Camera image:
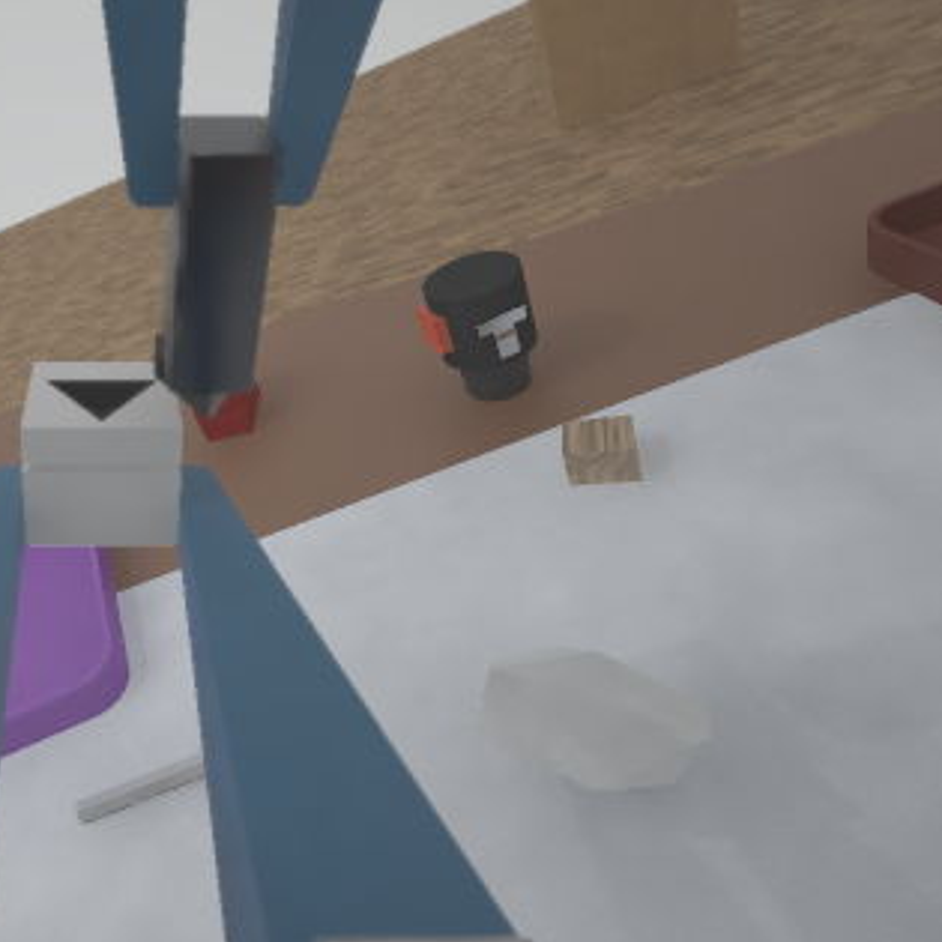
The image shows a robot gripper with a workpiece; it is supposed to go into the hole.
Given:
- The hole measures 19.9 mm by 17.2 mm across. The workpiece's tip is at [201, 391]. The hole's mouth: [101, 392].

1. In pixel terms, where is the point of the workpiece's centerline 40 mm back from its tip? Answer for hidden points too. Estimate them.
[222, 162]
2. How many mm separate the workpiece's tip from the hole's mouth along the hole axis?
2.0 mm
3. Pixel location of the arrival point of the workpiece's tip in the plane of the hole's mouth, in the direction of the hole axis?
[201, 401]
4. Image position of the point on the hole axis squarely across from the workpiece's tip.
[101, 382]
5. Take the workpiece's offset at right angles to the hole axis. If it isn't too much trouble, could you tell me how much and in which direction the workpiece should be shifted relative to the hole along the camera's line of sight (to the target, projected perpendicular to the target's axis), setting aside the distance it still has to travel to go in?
3.1 mm away from the camera
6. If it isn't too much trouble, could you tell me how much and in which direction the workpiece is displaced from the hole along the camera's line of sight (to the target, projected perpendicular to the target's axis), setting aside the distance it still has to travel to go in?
3.1 mm toward the camera
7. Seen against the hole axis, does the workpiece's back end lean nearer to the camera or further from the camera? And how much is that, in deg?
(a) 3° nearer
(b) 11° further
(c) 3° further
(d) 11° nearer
d
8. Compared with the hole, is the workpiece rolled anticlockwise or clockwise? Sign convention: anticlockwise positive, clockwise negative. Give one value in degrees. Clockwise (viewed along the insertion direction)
1
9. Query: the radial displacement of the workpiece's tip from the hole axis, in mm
18.0 mm
